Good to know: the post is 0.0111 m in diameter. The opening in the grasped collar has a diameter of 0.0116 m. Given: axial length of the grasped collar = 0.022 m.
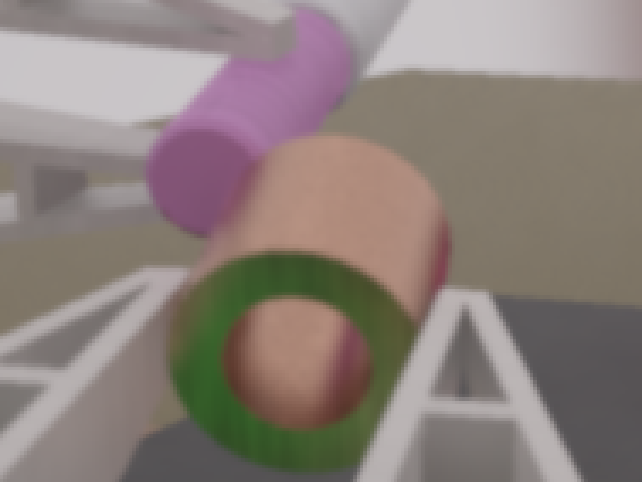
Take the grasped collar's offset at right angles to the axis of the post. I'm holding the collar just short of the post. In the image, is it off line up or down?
down

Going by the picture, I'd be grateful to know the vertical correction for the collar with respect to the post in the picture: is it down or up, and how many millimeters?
Up, 4.8 mm

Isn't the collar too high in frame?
No

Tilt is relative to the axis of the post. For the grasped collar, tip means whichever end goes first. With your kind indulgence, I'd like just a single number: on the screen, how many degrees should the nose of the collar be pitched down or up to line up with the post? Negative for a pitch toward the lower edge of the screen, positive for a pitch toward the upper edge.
-6°

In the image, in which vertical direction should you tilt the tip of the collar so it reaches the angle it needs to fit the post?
Down

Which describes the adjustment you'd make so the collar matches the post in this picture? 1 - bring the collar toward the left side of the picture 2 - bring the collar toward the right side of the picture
1

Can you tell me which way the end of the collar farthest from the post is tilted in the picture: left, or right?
Right

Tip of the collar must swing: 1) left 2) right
2

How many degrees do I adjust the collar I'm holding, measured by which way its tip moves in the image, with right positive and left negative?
2°
